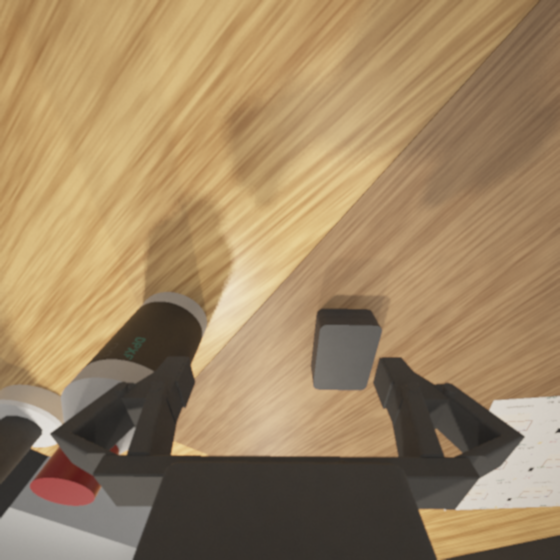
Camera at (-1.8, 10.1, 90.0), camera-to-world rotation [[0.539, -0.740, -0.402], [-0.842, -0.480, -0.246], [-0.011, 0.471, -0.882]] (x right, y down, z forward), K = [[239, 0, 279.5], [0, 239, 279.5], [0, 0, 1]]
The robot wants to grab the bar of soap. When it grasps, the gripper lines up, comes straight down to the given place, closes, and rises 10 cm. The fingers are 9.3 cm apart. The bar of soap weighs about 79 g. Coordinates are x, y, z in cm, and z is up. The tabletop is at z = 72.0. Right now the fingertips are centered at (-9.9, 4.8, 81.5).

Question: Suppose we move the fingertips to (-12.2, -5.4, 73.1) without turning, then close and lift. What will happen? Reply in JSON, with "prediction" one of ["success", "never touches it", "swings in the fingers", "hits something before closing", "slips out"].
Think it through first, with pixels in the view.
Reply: Open fingertips: (310, 354) and (407, 354)
Their height above the table: 1.1 cm
Way in: clear.
The fingers overlap it by 1.3 cm from their tips.
Width at the pads: 5.2 cm
Once gripped, the pads press on it head-on.
Weight: about 79 g
Center of mass: (342, 351), 0.5 cm horizontally from the middle of where it's gripped
The pads can hold that.
Answer: {"prediction": "success"}

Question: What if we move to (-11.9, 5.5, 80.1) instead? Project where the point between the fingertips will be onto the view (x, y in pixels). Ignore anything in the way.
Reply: (254, 366)

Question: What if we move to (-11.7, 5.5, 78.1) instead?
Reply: (259, 339)

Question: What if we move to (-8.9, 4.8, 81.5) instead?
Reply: (294, 357)

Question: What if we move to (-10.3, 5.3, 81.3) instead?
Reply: (271, 366)
